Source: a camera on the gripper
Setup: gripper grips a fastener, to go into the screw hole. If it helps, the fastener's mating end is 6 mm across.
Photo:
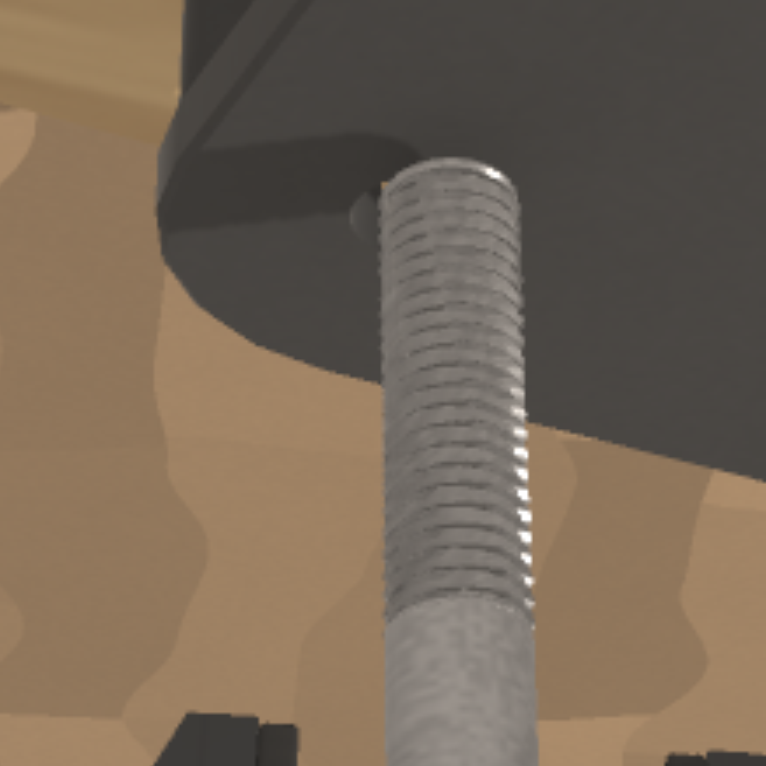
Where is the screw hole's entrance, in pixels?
[421, 218]

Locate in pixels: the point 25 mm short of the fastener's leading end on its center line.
[460, 714]

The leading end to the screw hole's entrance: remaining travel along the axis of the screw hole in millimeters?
2 mm

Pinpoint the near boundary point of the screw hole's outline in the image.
[421, 177]

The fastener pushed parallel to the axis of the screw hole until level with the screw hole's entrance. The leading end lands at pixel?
[448, 159]

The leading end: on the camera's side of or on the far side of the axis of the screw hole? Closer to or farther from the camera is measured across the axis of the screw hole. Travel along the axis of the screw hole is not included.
Camera's side

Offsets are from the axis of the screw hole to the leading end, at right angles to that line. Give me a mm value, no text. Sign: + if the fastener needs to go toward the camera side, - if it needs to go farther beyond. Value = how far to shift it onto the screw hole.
-4

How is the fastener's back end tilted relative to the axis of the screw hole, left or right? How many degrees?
Right, 0.7 degrees

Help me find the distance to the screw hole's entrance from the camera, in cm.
16.2 cm

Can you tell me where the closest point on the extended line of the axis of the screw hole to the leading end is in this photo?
[421, 255]

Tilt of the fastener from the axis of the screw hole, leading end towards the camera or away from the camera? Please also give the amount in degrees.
Away, 3.0 degrees

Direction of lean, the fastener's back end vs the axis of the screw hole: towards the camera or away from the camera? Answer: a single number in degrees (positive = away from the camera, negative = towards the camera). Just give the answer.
-3.0

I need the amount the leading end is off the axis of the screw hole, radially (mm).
5 mm
